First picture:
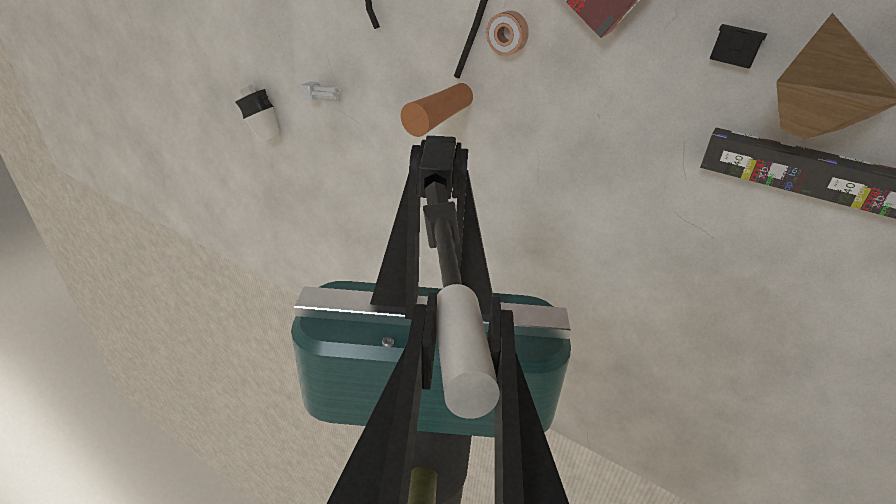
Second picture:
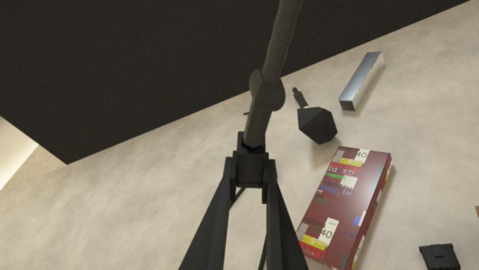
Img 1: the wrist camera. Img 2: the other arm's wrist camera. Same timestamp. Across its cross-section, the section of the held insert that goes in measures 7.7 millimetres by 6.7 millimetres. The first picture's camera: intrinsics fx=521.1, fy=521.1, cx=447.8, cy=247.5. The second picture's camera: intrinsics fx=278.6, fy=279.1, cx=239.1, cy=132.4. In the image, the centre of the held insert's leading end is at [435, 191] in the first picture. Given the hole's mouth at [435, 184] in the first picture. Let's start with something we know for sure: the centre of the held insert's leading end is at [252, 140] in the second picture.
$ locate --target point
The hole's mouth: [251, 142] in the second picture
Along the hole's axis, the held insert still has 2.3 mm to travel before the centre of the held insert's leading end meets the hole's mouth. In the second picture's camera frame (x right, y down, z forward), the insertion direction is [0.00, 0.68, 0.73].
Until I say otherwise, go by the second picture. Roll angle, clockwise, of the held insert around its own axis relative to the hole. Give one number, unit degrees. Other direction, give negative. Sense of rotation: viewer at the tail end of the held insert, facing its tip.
-8
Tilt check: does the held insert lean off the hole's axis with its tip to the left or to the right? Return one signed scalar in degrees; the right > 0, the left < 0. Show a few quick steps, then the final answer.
Tip at [252, 140]
30 mm back along its center line: [272, 68]
If it were straight, that would be at [256, 72]
The difference has a component of 16.3 px to the right
At about 3.35 px/mm, that's 16.3 / 3.35 = 4.9 mm
Its tail end leans asin(4.9 / 30) = 9° that way, so its tip points to the left
So: -9
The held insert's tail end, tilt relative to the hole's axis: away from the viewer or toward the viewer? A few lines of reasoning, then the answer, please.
If it were straight, the held insert would be seen about 42° from end-on
It's seen about 50° from end-on
Its tail end leans 50 - 42 = 8° away from the viewer, so its tip points toward the viewer
So: away
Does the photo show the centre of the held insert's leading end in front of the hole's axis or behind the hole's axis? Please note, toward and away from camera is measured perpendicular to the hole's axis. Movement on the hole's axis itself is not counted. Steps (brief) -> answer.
The second picture: tip at [252, 140], hole at [251, 142]
The first picture: tip at [435, 191], hole at [435, 184]
Let g be the gap along the axis, d the offset away from the second picture's camera, and s the offset to the right in the second picture
s ≈ 0.3 mm
In the second picture it looks 0.6 mm out along the axis: 0.66 g + 0.75 d = 0.6
In the first picture it looks 2.3 mm out along the axis: 0.55 g - 0.83 d - 0.09 s = 2.3
Solving: g = 2.3 mm, d = -1.3 mm
So: in front
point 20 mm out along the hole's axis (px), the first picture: [429, 220]
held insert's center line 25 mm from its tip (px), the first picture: [442, 229]
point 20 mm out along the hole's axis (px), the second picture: [253, 102]
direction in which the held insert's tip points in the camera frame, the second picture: [-0.18, 0.76, 0.63]
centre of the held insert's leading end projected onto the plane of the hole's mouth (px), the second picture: [252, 144]
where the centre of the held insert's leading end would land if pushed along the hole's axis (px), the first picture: [436, 187]
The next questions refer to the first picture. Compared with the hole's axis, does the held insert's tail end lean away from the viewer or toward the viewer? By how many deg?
8° toward
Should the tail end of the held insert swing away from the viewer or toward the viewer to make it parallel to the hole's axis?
away
